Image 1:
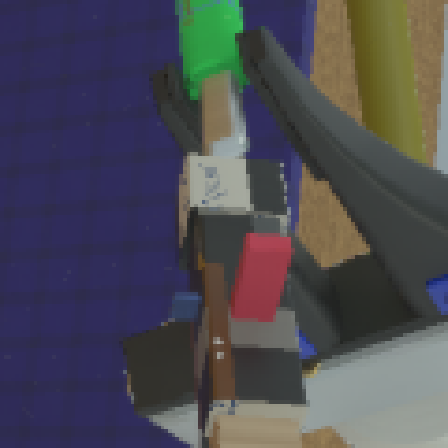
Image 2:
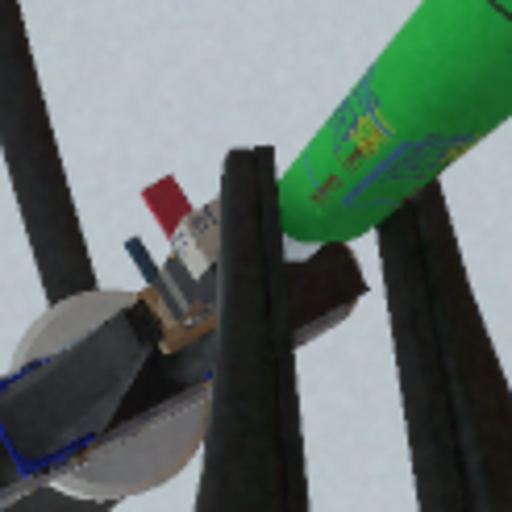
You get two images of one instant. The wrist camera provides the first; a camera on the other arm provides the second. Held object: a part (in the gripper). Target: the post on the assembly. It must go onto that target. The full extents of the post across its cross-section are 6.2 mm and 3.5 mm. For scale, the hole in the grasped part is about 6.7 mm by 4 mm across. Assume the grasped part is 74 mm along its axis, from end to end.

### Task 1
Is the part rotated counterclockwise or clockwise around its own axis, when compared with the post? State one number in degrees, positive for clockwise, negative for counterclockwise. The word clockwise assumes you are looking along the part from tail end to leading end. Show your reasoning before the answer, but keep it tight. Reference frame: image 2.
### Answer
Across its leading end, its midline runs from [225, 191] to [270, 263]
Matched to the post, that would run from [243, 186] to [252, 269]
So it's rolled about 27° clockwise
So: 27

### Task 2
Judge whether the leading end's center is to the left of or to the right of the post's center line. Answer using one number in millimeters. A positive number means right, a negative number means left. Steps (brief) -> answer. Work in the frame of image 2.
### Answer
Leading end at [247, 227], post at [283, 245]
Gap along the axis ≈ 15.1 mm
Pushed straight on, it lands at [273, 196]
Its miss has a component of 8.3 px left
Scale that way ≈ 9.94 px/mm
Offset = 8.3 / 9.94 = 0.8 mm
So: -0.8

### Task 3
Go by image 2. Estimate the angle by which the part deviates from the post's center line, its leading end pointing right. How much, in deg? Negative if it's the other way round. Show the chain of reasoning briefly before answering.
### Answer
Leading end at [247, 227]
50 mm back along its center line: [191, 295]
If it were straight, that would be at [189, 298]
The difference has a component of 2.1 px right
At about 6.9 px/mm, that's 2.1 / 6.9 = 0.3 mm
Its tail end leans asin(0.3 / 50) = 0° that way
So: 0

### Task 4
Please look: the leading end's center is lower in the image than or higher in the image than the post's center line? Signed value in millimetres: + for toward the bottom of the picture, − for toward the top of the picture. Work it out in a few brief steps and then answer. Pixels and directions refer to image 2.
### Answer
Leading end at [247, 227], post at [283, 245]
Gap along the axis ≈ 15.1 mm
Pushed straight on, it lands at [273, 196]
Its miss has a component of 48.2 px toward the top of the picture
Scale that way ≈ 9.79 px/mm
Offset = 48.2 / 9.79 = 4.9 mm
So: -4.9
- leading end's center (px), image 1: [227, 188]
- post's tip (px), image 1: [226, 153]
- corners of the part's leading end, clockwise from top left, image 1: [185, 152], [282, 159], [266, 222], [174, 215]
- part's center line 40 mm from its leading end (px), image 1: [250, 407]
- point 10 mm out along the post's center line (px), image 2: [265, 263]
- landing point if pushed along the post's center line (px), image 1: [219, 122]

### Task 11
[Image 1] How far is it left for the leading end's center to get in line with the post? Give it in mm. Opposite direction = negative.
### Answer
-0.5
